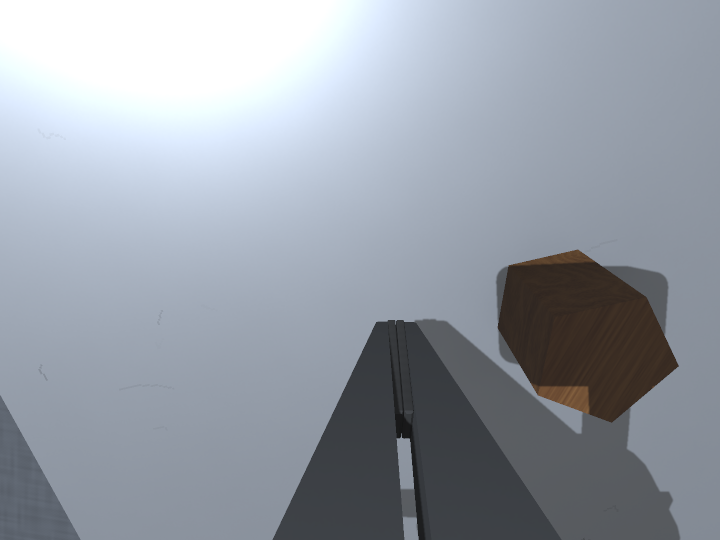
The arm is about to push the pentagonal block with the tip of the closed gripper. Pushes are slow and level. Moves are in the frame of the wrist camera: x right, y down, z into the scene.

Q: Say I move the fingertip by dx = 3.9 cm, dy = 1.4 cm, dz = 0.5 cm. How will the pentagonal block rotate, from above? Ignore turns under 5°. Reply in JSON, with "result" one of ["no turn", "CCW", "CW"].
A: {"result": "CCW"}

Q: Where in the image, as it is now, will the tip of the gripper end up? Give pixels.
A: [539, 381]

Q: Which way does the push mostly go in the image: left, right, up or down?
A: right

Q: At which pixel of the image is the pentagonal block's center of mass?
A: [573, 326]

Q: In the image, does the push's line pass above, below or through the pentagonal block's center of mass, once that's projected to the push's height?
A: Below it
